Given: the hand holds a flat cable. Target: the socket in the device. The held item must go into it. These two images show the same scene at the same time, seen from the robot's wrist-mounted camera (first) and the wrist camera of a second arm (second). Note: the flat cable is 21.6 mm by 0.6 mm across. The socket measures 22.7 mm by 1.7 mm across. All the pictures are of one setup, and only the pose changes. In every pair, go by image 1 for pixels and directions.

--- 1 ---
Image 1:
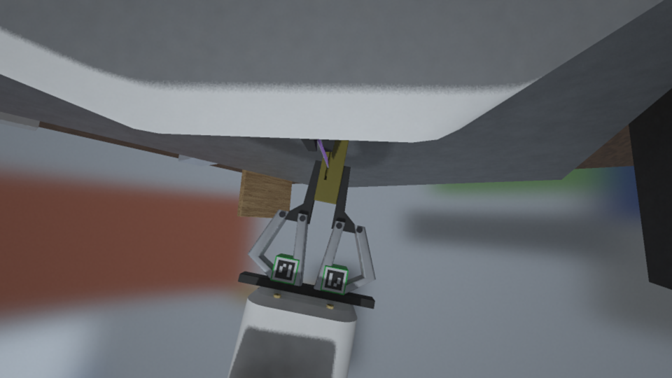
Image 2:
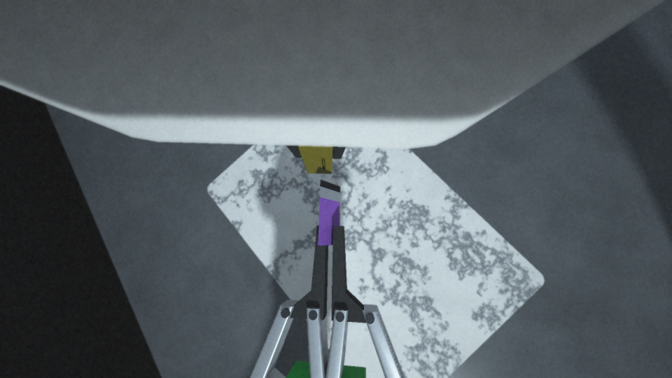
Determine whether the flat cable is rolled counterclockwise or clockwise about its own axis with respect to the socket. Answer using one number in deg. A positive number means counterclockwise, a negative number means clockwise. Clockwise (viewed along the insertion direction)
33
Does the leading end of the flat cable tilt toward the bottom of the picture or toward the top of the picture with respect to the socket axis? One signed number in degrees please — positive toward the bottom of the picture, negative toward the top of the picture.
0
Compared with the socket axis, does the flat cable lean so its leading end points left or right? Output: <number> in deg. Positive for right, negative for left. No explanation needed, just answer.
0
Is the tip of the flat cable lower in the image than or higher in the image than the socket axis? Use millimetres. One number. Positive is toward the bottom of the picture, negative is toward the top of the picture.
-5.2
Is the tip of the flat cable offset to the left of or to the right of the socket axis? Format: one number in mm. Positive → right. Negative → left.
-3.8
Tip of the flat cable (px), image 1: (322, 154)
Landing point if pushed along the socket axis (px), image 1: (323, 158)

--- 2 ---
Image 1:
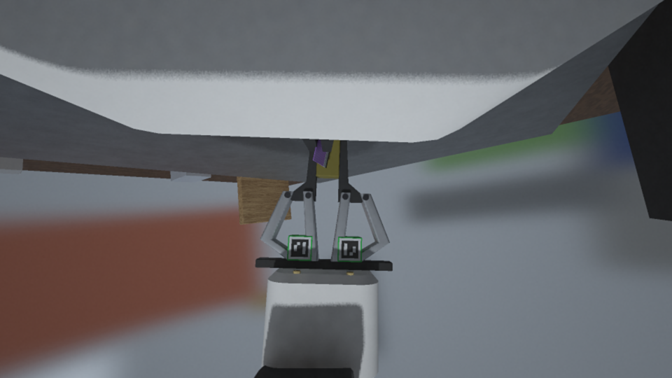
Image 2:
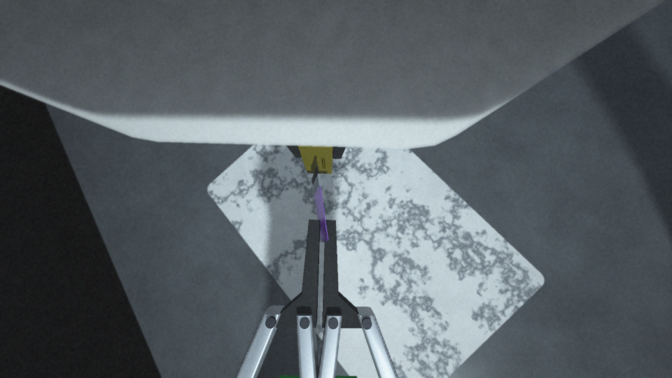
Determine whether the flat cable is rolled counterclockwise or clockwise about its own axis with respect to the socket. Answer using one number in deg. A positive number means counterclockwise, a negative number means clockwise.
-11
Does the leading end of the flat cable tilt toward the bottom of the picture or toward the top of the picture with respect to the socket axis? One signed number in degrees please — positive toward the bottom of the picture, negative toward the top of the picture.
-1
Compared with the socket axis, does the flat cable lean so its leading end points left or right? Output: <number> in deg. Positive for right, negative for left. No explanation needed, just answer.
10
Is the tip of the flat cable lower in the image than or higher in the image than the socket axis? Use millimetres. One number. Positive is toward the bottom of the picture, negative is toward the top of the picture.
12.6
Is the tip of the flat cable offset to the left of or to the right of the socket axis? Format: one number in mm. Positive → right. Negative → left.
3.8
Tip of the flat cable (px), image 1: (329, 153)
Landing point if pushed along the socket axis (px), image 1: (329, 155)

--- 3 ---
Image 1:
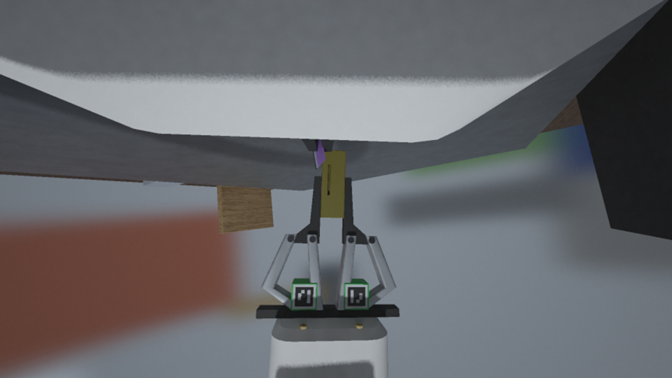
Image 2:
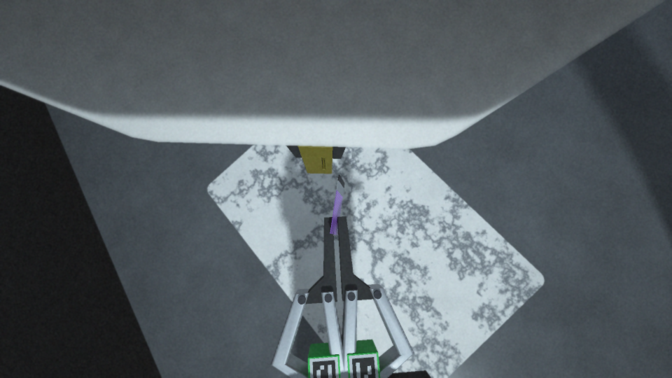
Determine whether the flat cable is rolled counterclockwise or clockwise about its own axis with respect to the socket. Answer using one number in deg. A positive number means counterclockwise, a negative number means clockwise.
12
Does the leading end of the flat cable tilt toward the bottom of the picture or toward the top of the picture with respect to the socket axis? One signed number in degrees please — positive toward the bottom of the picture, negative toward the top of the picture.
0
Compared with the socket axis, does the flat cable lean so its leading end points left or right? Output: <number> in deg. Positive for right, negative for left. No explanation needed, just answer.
-7
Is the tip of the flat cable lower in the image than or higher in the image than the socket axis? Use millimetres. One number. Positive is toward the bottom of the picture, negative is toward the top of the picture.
-17.1
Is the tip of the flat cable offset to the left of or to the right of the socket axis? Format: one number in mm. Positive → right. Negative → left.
-11.3
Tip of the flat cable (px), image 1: (313, 154)
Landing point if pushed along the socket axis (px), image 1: (313, 155)

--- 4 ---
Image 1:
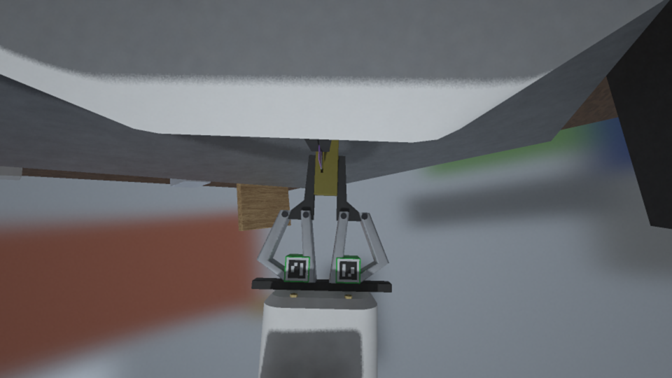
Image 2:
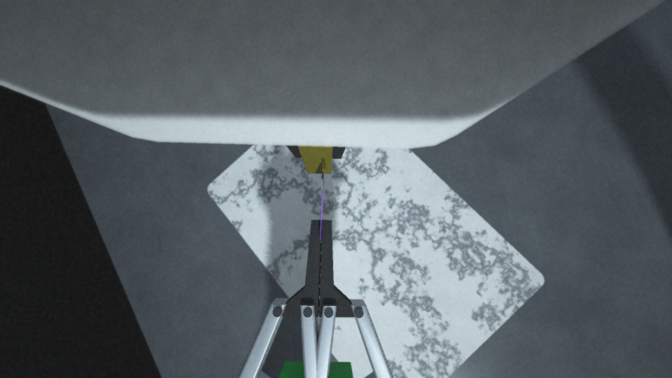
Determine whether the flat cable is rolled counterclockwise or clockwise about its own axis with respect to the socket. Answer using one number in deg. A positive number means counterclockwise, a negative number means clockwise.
0
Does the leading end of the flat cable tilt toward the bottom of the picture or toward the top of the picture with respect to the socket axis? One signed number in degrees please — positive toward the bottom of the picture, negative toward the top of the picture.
0
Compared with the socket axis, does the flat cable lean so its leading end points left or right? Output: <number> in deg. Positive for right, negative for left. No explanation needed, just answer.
0
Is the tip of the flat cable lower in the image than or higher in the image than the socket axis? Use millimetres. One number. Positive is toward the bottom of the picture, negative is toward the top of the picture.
0.0
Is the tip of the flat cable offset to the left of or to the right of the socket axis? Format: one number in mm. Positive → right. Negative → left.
0.0
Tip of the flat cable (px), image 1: (322, 154)
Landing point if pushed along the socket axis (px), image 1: (322, 157)

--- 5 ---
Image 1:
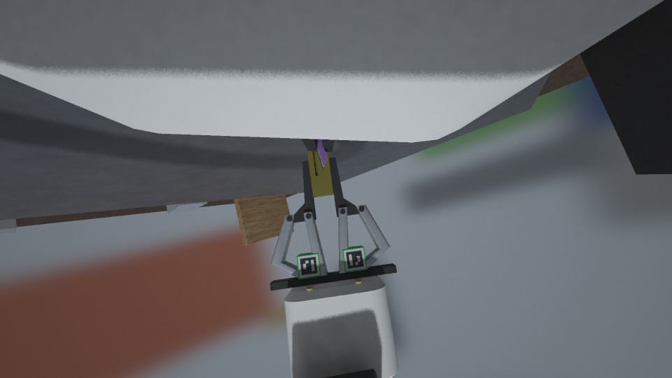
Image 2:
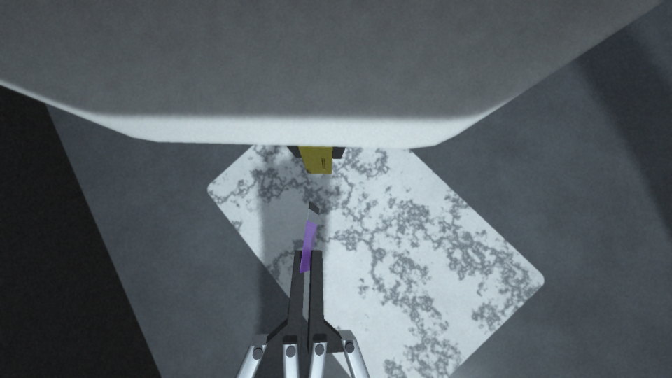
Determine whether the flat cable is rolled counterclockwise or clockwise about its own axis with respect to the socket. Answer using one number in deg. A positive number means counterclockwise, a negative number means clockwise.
10
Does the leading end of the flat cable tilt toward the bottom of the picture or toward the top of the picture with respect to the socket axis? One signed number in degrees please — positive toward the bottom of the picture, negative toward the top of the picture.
-1
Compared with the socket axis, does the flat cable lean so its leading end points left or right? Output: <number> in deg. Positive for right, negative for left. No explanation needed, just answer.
-6
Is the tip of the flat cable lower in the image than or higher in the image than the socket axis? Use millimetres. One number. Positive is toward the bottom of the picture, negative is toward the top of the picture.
-0.6
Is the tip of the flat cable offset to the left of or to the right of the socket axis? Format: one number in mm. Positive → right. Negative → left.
4.1
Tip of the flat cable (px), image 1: (318, 154)
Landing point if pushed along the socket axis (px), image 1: (320, 161)
